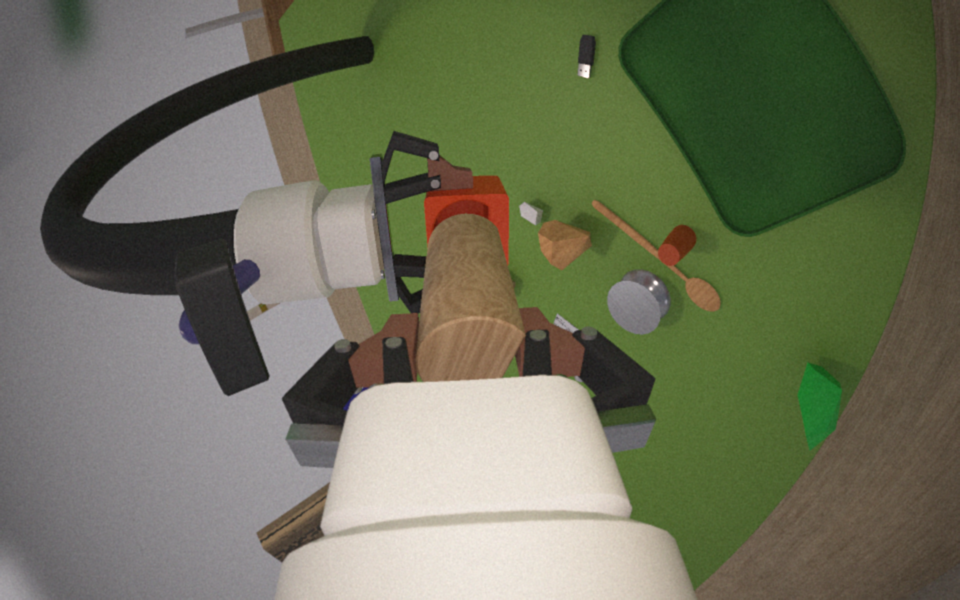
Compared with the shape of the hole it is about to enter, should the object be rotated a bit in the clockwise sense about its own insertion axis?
No

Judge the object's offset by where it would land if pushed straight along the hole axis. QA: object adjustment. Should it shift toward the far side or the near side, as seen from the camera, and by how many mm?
Far side, 4.9 mm

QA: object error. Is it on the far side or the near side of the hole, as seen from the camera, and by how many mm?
Near side, 4.9 mm

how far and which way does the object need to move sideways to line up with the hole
1.4 mm right

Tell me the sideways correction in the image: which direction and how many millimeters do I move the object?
Right, 1.4 mm

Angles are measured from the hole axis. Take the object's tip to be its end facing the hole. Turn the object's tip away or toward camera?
away
